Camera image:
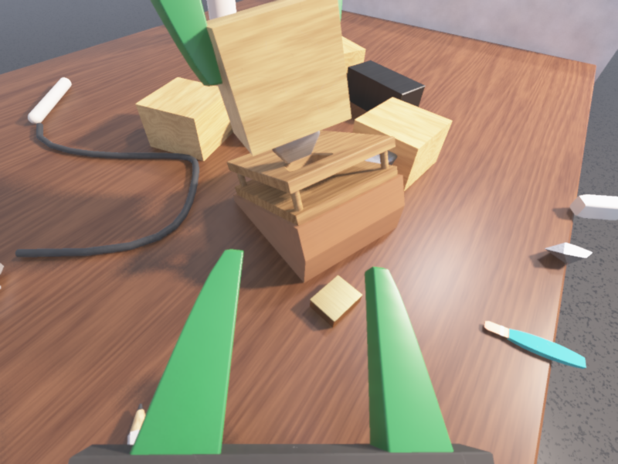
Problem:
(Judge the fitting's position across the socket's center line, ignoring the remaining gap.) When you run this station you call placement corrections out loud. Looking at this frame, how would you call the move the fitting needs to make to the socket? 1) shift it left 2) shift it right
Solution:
2
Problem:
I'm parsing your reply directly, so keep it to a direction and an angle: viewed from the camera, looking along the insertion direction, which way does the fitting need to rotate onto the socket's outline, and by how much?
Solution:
counterclockwise 12.7°
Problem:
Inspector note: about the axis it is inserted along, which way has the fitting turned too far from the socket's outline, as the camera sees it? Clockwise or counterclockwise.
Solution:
clockwise
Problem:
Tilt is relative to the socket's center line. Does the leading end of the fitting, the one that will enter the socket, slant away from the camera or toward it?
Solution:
away
